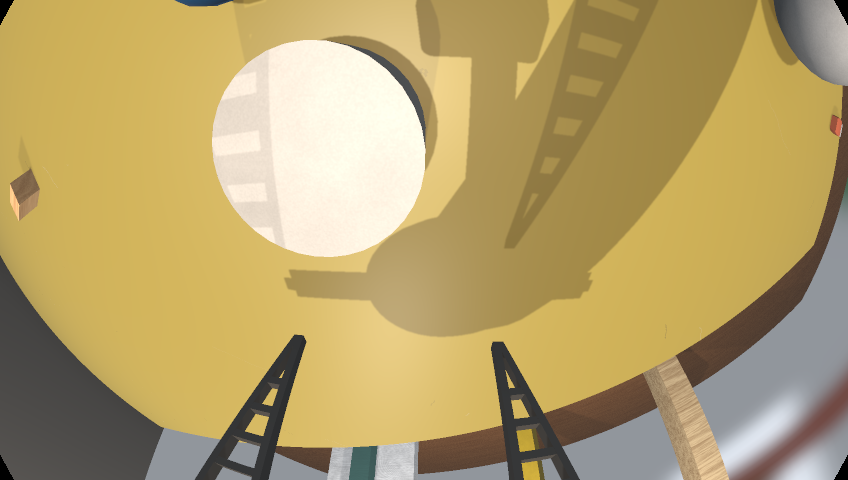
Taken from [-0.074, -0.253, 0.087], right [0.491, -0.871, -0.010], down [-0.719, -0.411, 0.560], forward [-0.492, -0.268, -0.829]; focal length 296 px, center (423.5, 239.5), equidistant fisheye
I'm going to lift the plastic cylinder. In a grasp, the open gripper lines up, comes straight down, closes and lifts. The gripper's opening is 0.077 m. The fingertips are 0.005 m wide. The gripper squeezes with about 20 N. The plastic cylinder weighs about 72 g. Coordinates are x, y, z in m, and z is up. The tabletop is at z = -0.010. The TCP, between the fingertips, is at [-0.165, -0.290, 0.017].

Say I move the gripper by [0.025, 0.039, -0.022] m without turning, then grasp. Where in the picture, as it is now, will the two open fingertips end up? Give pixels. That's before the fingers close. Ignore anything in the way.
[251, 226] and [440, 227]

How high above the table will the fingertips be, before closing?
0.005 m

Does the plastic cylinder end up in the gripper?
No

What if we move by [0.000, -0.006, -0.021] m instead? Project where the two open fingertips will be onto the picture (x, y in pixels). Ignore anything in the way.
[328, 308] and [494, 311]

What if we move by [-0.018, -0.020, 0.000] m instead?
[336, 371] and [499, 374]

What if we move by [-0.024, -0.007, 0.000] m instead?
[308, 367] and [471, 374]

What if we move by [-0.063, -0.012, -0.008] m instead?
[306, 385] and [436, 395]

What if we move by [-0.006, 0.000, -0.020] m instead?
[313, 312] and [476, 317]
